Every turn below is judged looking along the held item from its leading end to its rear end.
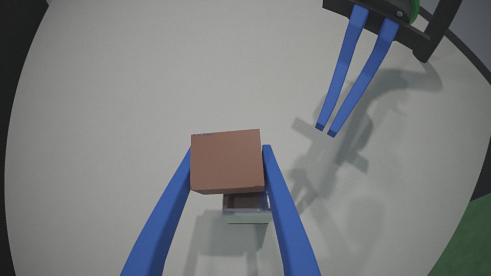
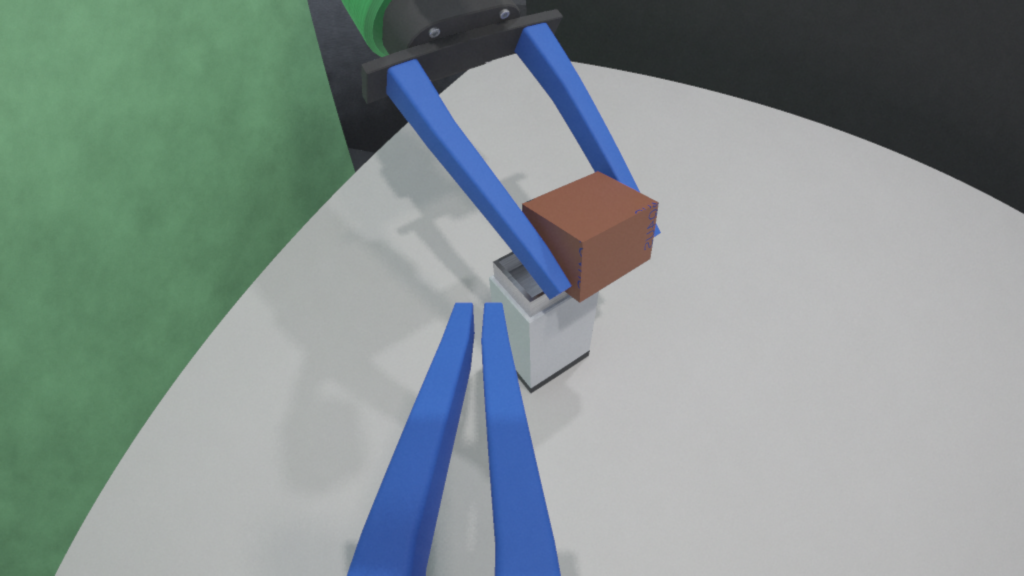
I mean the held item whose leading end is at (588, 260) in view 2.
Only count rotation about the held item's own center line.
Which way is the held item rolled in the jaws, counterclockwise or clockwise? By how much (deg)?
Clockwise, 3 degrees

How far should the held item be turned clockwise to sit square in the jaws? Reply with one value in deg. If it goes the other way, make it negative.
-3
